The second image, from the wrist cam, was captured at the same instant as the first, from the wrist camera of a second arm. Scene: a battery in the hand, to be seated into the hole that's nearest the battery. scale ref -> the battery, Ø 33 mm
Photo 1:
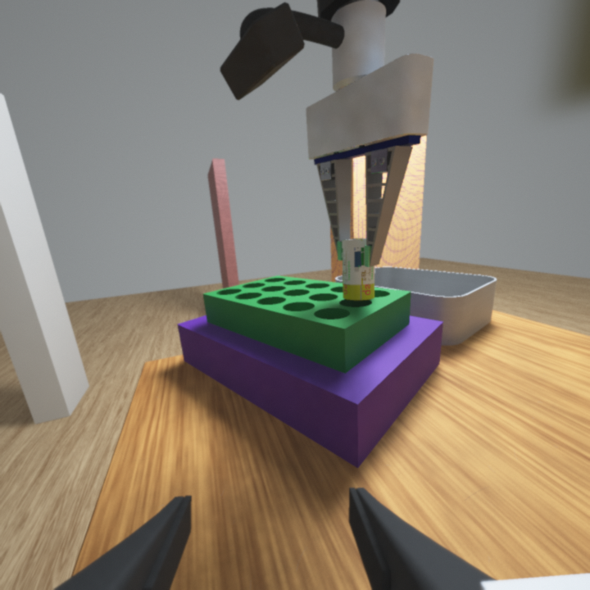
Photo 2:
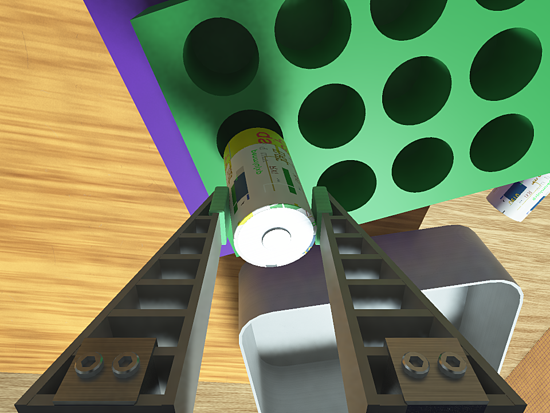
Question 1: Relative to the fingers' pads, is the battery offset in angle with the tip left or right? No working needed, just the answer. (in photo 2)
Left
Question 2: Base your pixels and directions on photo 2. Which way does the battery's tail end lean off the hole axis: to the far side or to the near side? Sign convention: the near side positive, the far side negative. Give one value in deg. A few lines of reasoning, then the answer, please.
Tip at (256, 156)
50 mm back along its center line: (271, 219)
If it were straight, that would be at (260, 212)
The difference has a component of 8.1 px to the far side
At about 2.01 px/mm, that's 8.1 / 2.01 = 4.0 mm
Its tail end leans asin(4.0 / 50) = 5° that way, so its tip points to the near side
So: -5
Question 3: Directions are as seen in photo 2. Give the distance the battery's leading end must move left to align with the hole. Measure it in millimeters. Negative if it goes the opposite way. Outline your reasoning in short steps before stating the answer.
Tip at (256, 156), hole at (250, 141)
Gap along the axis ≈ 3.0 mm
Pushed straight in, it lands at (255, 154)
Its miss has a component of 4.7 px right
Scale that way ≈ 1.96 px/mm
Offset = 4.7 / 1.96 = 2.4 mm
So: 2.4
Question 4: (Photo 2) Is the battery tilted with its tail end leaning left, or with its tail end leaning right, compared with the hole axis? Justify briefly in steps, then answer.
Tip at (256, 156)
50 mm back along its center line: (271, 219)
If it were straight, that would be at (260, 212)
The difference has a component of 10.4 px right
At about 2.47 px/mm, that's 10.4 / 2.47 = 4.2 mm
Its tail end leans asin(4.2 / 50) = 5° that way, so its tip points left
So: Right
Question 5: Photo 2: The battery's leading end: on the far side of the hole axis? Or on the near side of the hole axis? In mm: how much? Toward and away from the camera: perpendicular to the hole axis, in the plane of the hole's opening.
7.1 mm to the far side
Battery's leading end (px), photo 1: (358, 297)
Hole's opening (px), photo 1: (355, 302)
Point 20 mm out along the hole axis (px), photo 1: (355, 283)
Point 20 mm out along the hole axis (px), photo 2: (251, 160)
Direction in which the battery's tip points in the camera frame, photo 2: [-0.16, -0.61, 0.78]
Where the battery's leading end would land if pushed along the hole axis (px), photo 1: (358, 300)
